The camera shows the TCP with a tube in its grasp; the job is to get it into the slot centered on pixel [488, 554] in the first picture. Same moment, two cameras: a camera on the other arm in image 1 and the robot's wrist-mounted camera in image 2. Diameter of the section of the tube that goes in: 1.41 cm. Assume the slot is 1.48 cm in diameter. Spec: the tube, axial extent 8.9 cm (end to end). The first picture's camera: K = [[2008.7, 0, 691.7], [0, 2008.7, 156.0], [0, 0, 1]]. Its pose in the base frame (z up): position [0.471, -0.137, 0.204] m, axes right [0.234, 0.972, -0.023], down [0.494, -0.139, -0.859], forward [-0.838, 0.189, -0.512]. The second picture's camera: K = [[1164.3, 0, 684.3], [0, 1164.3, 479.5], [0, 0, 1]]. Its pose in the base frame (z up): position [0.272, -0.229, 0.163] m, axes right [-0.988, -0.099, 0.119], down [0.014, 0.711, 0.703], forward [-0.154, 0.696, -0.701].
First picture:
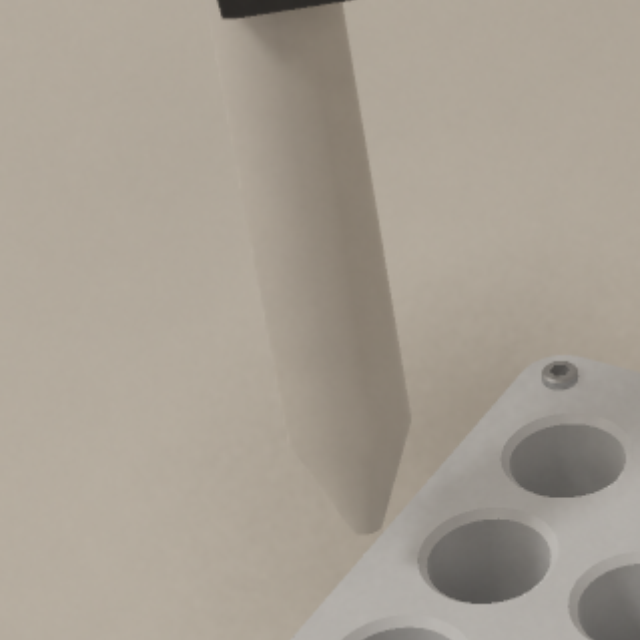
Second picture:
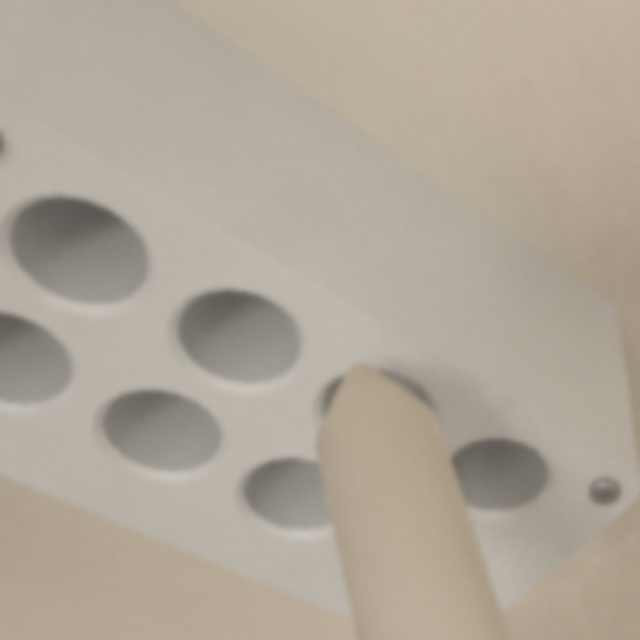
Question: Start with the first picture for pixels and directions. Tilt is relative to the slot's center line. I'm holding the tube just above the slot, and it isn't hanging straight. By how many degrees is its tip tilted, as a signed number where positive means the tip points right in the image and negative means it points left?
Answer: 2.4°
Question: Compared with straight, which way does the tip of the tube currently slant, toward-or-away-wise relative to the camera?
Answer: Toward the camera
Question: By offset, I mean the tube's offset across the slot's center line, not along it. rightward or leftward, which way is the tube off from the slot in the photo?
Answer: leftward
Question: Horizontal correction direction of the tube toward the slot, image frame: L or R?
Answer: R
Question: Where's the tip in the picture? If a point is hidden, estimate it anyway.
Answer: (367, 527)
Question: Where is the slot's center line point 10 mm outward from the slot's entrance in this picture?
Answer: (482, 489)
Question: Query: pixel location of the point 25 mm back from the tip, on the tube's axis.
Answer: (332, 328)
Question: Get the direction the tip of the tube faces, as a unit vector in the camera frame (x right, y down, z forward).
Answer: [0.11, 0.95, 0.31]
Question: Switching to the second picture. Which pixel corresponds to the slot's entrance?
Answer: (377, 416)
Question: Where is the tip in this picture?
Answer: (360, 374)
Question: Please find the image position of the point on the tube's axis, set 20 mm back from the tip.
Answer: (390, 482)
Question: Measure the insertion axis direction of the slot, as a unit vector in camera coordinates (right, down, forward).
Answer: [-0.12, -0.70, 0.70]
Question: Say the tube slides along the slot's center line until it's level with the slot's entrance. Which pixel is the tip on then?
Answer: (365, 336)
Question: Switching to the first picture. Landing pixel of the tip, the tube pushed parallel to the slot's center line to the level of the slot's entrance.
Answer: (374, 576)
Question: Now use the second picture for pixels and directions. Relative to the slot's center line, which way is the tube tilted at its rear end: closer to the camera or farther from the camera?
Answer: Closer
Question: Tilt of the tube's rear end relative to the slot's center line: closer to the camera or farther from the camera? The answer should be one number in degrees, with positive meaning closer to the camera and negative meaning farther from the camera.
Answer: 4.1
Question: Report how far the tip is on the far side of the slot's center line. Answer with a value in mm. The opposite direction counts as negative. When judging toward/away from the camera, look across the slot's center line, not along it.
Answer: -13
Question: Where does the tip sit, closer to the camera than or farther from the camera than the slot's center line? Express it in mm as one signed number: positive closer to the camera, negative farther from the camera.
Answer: 13
